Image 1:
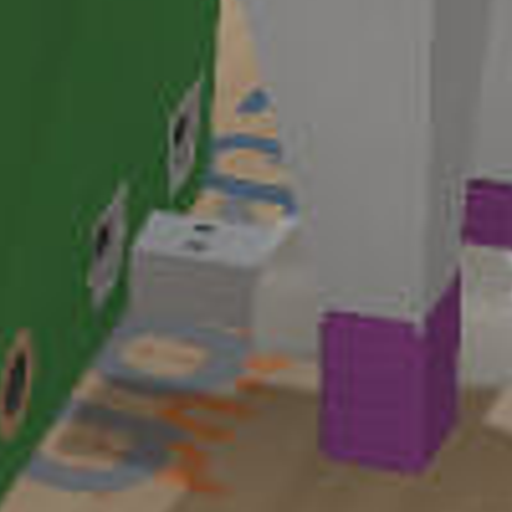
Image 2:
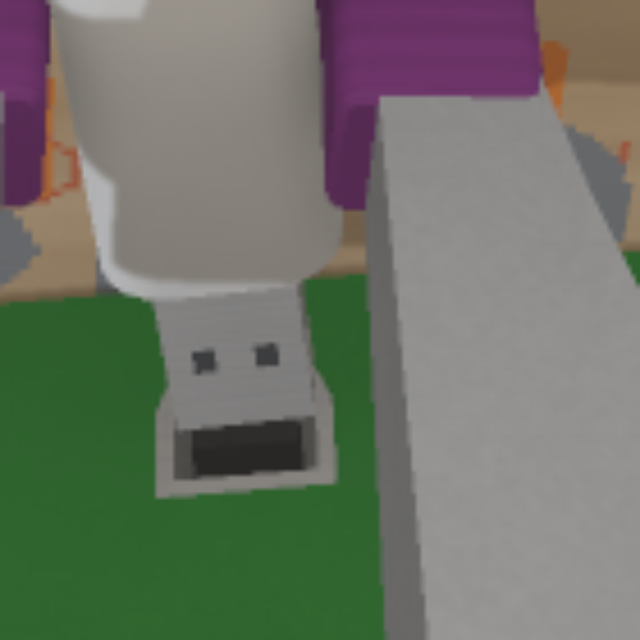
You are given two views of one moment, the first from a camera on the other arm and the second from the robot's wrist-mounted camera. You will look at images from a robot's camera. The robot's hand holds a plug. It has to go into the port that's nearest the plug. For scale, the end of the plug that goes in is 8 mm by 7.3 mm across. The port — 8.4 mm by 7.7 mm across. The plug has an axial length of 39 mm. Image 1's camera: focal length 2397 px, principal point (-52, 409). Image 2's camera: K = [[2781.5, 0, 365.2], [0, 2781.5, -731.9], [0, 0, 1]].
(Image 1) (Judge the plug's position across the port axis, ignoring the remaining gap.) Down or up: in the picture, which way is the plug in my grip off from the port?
down
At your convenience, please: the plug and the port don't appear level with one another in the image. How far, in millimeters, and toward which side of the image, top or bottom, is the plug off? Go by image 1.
Toward the bottom, 0.7 mm
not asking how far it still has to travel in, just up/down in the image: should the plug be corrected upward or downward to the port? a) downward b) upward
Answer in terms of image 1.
b
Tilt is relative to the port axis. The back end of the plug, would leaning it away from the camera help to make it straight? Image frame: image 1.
No
